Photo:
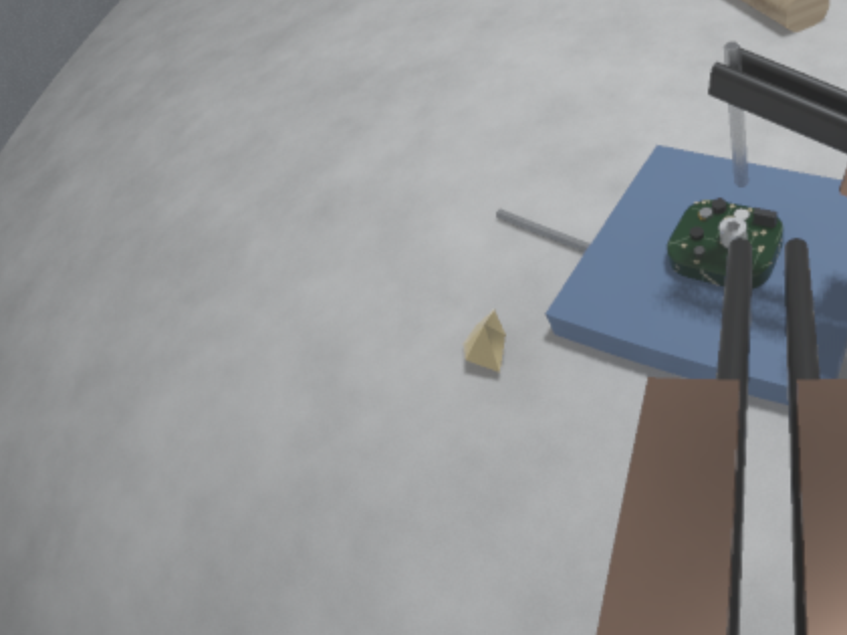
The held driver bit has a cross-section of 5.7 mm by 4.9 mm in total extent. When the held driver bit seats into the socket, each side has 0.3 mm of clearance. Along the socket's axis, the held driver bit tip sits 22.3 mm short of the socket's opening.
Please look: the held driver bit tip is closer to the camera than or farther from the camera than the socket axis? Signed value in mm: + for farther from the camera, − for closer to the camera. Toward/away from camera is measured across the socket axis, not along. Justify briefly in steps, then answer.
Lower end at [741, 183], socket at [732, 226]
Gap along the axis ≈ 22.3 mm
Pushed straight in, it lands at [744, 222]
Its miss has a component of 2.5 px farther from the camera
Scale that way ≈ 1.78 px/mm
Offset = 2.5 / 1.78 = 1.4 mm
Answer: 1.4
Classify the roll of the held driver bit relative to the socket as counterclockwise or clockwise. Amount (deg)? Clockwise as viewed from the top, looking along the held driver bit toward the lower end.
Can't tell exactly from this view: probably between 40° clockwise and 7° counterclockwise. I'd look again from closer, or from another side.
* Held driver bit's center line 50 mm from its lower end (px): [733, 76]
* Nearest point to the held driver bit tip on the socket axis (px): [729, 186]
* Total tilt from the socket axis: 0°
